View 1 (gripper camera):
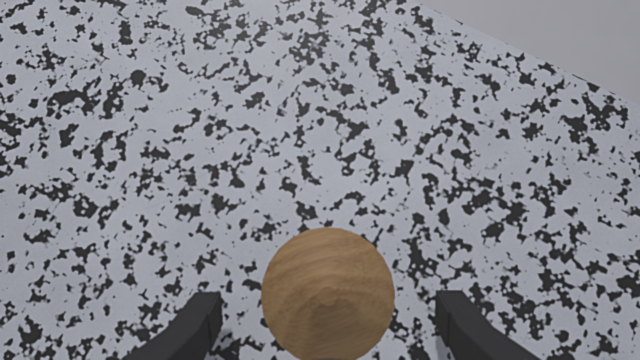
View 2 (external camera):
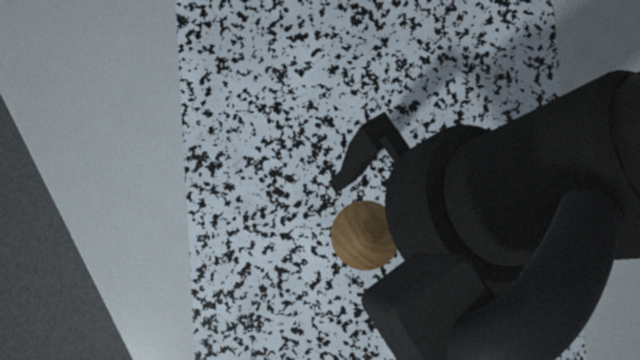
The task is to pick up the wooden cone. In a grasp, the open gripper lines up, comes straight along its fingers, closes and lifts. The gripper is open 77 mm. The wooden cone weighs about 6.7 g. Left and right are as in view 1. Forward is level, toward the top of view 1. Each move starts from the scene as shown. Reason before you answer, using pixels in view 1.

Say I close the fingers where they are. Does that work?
Open fingertips: [222, 307] and [434, 306]
Their height above the table: 10 mm
Way in: clear.
The fingers overlap it by 3 mm from their tips.
They meet a corner or a slope.
That's too steep for friction to hold.
Answer: No

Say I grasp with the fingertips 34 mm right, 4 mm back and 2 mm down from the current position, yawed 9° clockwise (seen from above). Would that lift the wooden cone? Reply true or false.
Open fingertips: [317, 299] and [528, 334]
Their height above the table: 8 mm
Way in: a finger hits the wooden cone at [314, 310].
Answer: false
